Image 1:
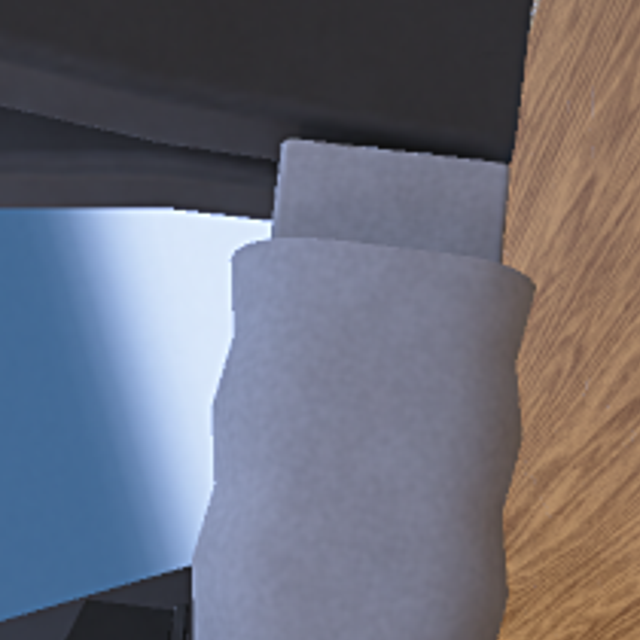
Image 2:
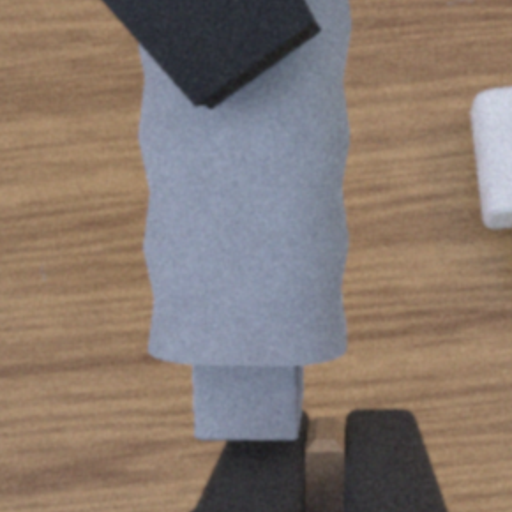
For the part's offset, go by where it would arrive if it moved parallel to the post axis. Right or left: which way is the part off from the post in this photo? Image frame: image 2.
It's off to the left.
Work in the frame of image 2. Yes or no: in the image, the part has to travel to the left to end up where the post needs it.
No
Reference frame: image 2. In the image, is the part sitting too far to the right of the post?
No
